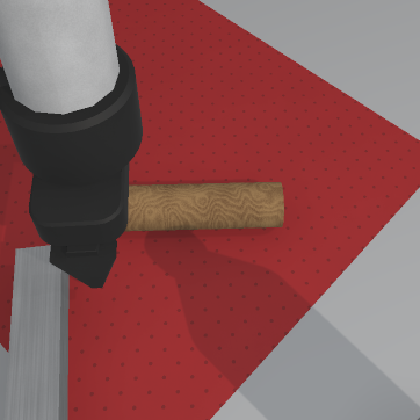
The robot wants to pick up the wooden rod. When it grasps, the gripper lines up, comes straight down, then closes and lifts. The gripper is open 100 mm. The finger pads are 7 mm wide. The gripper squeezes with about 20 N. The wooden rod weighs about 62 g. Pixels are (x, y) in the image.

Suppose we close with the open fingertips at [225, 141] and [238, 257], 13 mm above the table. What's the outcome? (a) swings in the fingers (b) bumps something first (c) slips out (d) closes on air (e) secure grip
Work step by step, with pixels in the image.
Way in: clear.
The fingers overlap it by 19 mm from their tips.
Width at the pads: 32 mm
Once gripped, the pads press on it head-on.
Weight: about 62 g
Center of mass: [189, 206], 30 mm horizontally from the middle of where it's gripped
The pads can hold that.
Answer: e
